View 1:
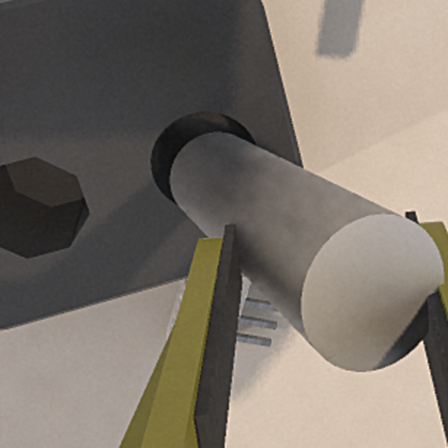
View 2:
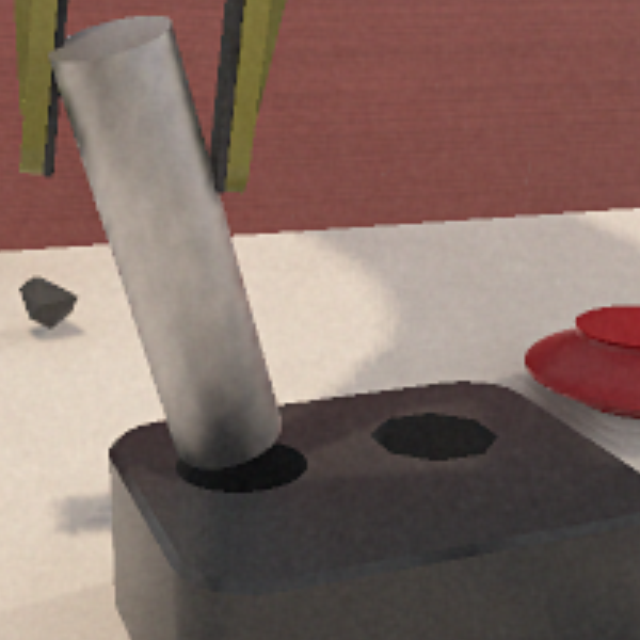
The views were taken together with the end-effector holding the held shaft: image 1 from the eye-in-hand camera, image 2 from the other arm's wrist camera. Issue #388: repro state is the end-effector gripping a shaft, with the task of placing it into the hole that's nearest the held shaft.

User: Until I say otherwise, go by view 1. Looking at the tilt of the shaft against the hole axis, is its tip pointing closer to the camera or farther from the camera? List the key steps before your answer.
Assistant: Tip at (215, 177)
50 mm back along its center line: (318, 251)
If it were straight, that would be at (225, 334)
The difference has a component of 63.9 px closer to the camera
At about 7.03 px/mm, that's 63.9 / 7.03 = 9.1 mm
Its rear end leans asin(9.1 / 50) = 10° that way, so its tip points farther from the camera
Final answer: farther

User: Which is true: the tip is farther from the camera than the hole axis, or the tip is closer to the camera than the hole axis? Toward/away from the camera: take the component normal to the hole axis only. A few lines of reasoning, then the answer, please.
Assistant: View 1: tip at (215, 177), hole at (205, 162)
View 2: tip at (229, 434), hole at (241, 464)
Let g be the gap along the axis, d the offset away from view 1's camera, and s the offset to the right in view 1
s ≈ 1.8 mm
In view 1 it looks 2.8 mm out along the axis: 0.37 g + 0.93 d - 0.02 s = 2.8
In view 2 it looks 4.7 mm out along the axis: 0.92 g + 0.4 d - 0.03 s = 4.7
Solving: g = 4.6 mm, d = 1.2 mm
Final answer: farther

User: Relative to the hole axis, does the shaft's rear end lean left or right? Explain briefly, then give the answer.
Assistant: Tip at (215, 177)
50 mm back along its center line: (318, 251)
If it were straight, that would be at (225, 334)
The difference has a component of 96.7 px right
At about 8.03 px/mm, that's 96.7 / 8.03 = 12.0 mm
Its rear end leans asin(12.0 / 50) = 14° that way, so its tip points left
Final answer: right

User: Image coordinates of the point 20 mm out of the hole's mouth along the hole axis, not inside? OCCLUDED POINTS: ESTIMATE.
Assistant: (206, 206)

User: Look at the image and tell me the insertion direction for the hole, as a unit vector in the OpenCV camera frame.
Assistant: [-0.19, -0.29, 0.94]

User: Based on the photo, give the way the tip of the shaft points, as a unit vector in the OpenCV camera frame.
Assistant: [-0.42, -0.09, 0.90]

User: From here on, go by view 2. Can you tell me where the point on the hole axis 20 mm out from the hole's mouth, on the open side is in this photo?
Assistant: (239, 343)

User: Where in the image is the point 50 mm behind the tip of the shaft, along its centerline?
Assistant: (142, 144)

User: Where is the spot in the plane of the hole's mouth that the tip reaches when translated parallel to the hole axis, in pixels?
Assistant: (229, 462)

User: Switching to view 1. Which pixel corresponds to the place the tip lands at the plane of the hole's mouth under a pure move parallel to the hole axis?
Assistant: (215, 167)

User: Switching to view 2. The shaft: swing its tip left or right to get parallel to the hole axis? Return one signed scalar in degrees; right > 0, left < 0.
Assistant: -13

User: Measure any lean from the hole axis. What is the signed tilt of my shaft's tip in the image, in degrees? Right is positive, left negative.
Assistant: 13°

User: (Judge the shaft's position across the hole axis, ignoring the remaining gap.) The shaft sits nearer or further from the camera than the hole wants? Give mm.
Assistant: Further, 1.1 mm.

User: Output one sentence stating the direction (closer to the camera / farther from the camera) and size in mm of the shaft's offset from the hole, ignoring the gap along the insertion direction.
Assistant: The shaft is 1.1 mm farther from the camera.
